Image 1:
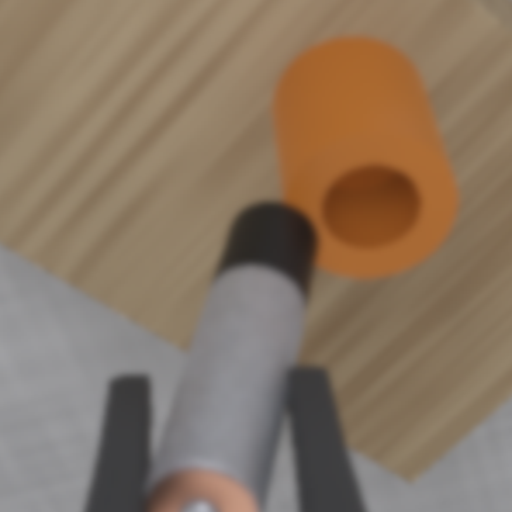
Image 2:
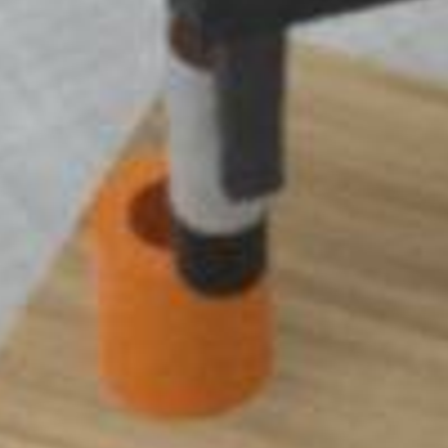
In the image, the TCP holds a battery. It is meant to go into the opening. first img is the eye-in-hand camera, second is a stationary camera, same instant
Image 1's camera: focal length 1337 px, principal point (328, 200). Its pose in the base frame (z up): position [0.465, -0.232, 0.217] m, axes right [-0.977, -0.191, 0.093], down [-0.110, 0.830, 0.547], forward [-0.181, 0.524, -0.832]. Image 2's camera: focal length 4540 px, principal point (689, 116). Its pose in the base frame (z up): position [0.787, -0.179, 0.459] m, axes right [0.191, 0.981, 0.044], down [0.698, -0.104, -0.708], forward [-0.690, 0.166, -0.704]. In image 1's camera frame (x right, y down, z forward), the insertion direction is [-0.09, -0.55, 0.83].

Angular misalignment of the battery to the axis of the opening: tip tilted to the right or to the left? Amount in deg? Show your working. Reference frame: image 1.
Tip at (274, 238)
30 mm back along its center line: (229, 407)
If it were straight, that would be at (293, 419)
The difference has a component of 60.3 px to the left
At about 10.63 px/mm, that's 60.3 / 10.63 = 5.7 mm
Its back end leans asin(5.7 / 30) = 11° that way, so its tip points to the right
So: right, 11°

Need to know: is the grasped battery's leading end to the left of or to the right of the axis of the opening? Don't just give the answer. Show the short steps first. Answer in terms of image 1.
Tip at (274, 238), opening at (371, 207)
Gap along the axis ≈ 3.2 mm
Pushed straight in, it lands at (272, 222)
Its miss has a component of 99.9 px to the left
Scale that way ≈ 8.69 px/mm
Offset = 99.9 / 8.69 = 11.5 mm
So: left

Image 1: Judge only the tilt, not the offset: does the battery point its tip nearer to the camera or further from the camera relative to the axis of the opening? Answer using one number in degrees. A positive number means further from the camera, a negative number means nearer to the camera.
4
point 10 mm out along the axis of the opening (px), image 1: (382, 258)
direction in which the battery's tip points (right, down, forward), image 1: [0.10, -0.50, 0.86]
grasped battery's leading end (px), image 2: (221, 260)
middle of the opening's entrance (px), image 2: (179, 212)
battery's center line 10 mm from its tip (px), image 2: (219, 211)
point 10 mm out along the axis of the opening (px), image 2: (175, 150)
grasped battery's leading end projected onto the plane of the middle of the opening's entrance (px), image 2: (222, 280)
